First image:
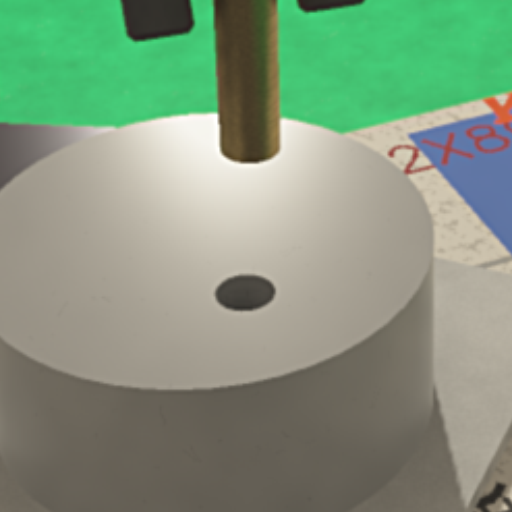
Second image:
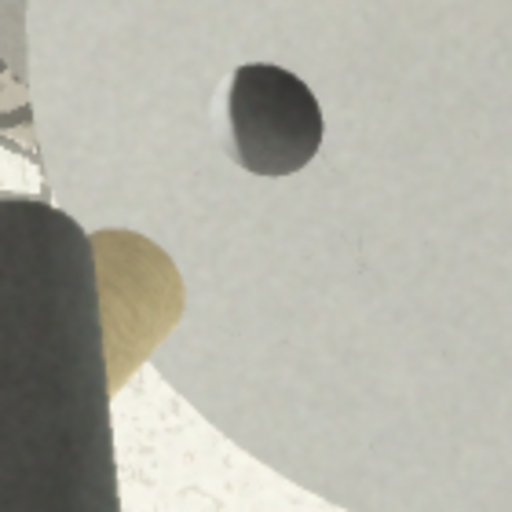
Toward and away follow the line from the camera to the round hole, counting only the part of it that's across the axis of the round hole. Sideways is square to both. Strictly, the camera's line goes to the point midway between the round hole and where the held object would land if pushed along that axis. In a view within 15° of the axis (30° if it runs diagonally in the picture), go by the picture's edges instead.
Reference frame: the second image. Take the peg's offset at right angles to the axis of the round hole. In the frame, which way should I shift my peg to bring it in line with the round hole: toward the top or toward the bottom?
top

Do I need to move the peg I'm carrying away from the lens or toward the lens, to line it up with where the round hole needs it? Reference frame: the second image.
I need to move it toward the lens.

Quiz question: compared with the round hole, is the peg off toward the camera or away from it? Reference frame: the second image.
Away from it

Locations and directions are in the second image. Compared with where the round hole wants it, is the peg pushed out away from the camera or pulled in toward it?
Pushed out
